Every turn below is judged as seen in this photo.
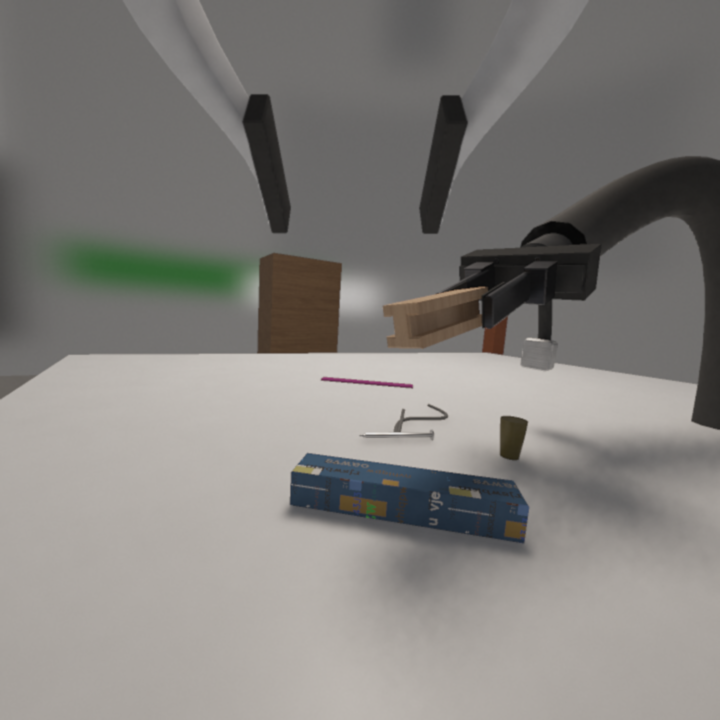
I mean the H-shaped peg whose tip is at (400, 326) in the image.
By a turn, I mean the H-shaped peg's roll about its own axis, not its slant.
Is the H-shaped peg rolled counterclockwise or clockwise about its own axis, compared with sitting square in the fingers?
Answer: Counterclockwise
